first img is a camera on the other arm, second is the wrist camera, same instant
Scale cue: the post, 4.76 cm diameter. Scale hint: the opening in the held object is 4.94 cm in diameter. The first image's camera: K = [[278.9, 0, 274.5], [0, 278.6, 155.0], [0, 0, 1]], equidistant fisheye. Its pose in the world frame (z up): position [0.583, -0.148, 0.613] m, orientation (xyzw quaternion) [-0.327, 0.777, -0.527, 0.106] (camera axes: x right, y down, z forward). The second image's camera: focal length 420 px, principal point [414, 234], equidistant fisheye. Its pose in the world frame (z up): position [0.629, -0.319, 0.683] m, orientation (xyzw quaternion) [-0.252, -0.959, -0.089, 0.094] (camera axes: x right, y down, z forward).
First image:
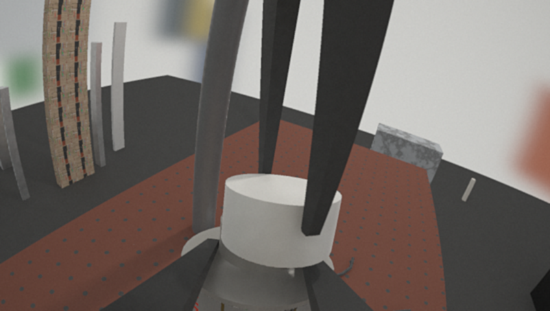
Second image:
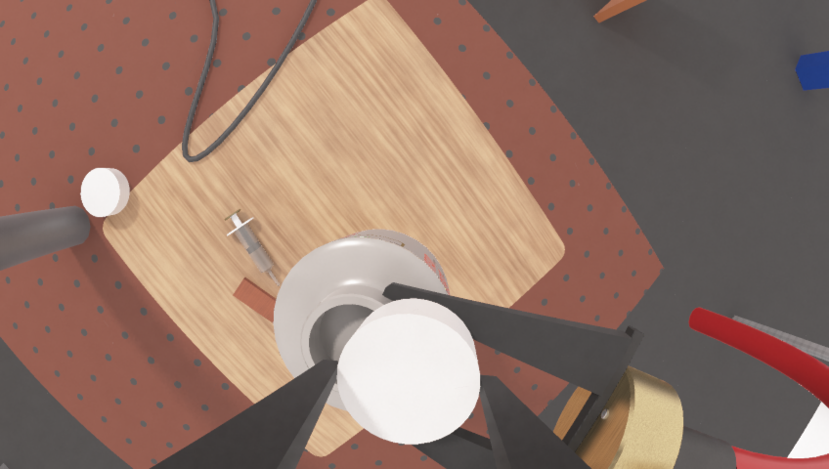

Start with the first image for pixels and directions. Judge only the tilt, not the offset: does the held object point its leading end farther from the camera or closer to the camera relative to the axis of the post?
closer
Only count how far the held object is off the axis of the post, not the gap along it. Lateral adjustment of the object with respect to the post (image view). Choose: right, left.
Left
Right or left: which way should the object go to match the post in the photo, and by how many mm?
Left, 8.3 mm
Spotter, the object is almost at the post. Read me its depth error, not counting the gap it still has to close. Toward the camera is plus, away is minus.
+25.3 mm
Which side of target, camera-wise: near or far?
Near.
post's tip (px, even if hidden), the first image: [262, 220]
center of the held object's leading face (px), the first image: [276, 240]
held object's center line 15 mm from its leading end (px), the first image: [280, 211]
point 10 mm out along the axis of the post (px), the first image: [264, 203]
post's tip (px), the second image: [352, 347]
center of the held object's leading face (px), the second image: [413, 358]
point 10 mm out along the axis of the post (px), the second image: [347, 355]
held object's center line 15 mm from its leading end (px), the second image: [410, 371]
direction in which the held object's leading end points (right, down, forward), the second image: [0.08, -0.05, 1.00]
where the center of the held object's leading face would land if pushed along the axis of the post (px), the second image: [413, 357]
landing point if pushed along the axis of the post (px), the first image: [276, 242]
